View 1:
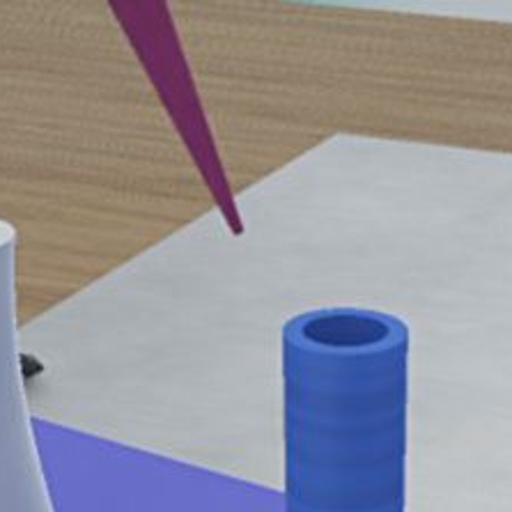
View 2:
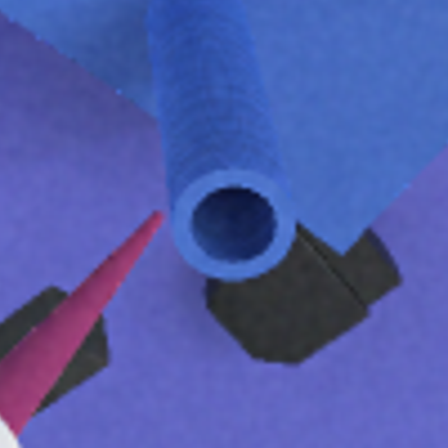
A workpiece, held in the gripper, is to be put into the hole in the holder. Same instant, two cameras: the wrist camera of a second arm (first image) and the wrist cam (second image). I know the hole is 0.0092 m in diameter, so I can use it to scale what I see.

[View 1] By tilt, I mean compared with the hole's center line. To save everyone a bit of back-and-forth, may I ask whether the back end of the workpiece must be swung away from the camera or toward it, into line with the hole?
Away

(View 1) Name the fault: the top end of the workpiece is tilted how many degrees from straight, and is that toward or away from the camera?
22.6 degrees toward the camera

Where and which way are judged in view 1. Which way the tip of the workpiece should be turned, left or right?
It should be turned to the left.

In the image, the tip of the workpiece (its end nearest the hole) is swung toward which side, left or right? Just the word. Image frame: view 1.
right

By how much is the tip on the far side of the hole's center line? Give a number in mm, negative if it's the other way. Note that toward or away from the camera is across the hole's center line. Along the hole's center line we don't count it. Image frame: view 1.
-0.4

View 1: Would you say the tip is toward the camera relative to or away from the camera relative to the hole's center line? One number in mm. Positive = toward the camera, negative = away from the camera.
+0.4

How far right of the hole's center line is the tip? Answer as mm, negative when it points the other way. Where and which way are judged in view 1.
-10.9

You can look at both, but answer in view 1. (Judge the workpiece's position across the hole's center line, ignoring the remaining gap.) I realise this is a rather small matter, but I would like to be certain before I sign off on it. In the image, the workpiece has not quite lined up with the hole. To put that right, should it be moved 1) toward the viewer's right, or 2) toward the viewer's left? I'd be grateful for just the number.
1
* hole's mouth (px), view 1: [345, 330]
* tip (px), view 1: [238, 231]
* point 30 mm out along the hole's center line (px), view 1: [346, 37]
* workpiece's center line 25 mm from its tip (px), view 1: [147, 24]
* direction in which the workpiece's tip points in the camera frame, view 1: [0.25, 0.59, 0.77]
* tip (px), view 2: [158, 216]
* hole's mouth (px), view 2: [233, 225]
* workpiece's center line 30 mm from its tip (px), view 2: [16, 386]
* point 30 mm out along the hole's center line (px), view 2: [258, 380]
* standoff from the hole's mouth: 10.9 mm
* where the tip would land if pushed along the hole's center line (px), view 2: [153, 167]
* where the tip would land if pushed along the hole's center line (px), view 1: [241, 332]

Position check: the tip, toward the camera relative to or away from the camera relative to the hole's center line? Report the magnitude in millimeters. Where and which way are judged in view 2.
toward, 7.9 mm

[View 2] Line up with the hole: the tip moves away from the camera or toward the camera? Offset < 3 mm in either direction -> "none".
away
